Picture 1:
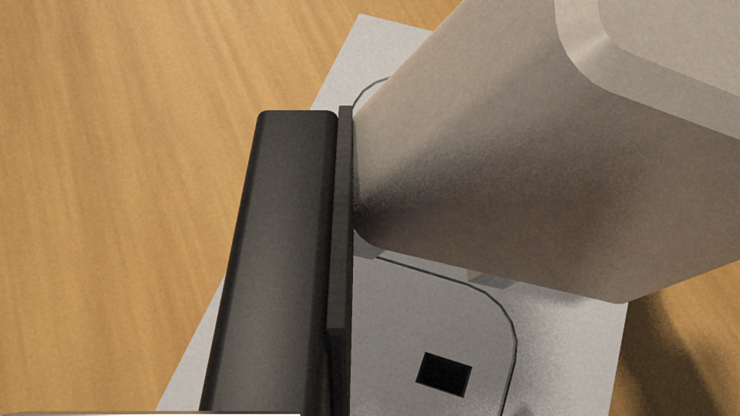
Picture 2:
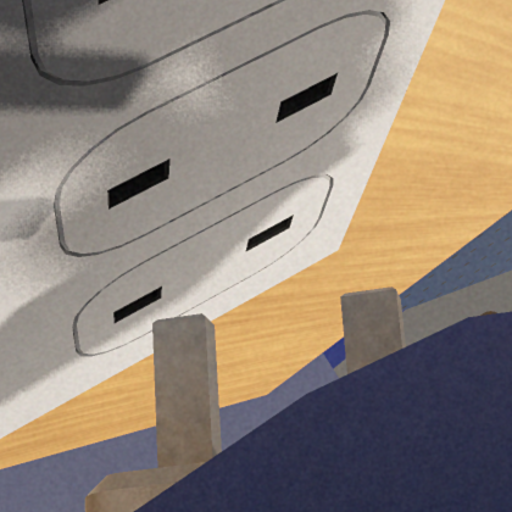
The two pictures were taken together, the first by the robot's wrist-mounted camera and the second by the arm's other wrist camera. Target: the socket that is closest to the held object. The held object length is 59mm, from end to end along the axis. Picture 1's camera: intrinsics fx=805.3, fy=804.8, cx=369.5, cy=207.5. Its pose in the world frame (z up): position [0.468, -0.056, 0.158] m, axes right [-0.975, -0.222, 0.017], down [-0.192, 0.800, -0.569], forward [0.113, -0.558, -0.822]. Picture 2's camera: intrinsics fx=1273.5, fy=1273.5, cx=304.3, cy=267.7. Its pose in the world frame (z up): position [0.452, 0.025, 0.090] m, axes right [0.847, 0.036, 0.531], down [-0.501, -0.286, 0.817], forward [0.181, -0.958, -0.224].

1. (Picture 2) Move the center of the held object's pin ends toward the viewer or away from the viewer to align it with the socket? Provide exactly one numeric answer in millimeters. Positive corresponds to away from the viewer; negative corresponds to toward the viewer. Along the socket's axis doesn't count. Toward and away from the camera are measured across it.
-6.9
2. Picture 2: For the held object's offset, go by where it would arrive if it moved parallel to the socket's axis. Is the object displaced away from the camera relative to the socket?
Yes
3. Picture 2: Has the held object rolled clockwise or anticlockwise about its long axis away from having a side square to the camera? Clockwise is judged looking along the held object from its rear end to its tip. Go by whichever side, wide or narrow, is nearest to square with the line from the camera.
Anticlockwise
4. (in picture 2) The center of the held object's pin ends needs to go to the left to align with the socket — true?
No
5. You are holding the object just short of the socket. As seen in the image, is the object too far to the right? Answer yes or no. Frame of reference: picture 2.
No
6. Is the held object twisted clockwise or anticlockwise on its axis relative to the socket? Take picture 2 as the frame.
Anticlockwise
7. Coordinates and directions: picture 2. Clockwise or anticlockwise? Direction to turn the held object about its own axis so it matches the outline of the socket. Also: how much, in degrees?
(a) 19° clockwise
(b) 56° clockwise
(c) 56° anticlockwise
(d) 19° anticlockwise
a
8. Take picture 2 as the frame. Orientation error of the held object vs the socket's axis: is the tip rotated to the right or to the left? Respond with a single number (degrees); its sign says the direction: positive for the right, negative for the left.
27
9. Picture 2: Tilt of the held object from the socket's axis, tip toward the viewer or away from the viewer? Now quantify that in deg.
Away, 9°
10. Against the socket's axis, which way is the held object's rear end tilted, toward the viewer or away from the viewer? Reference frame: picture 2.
Toward
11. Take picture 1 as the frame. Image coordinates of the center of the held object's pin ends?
(419, 259)
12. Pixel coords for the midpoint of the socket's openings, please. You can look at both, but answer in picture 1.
(377, 352)
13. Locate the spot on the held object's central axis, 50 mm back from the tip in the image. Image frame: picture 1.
(688, 92)
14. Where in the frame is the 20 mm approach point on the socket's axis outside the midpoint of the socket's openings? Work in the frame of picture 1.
(380, 291)
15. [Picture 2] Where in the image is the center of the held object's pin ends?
(275, 307)
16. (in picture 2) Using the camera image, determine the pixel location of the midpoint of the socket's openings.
(224, 140)
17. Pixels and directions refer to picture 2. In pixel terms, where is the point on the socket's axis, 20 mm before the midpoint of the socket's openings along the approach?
(319, 286)
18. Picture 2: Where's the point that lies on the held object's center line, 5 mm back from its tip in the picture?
(278, 349)
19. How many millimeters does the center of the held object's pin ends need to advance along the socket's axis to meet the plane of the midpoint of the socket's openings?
17.9 mm
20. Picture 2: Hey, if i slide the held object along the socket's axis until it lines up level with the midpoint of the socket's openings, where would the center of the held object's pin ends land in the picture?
(195, 182)
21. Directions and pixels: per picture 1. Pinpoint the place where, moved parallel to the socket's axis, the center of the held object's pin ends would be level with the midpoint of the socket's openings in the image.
(412, 315)
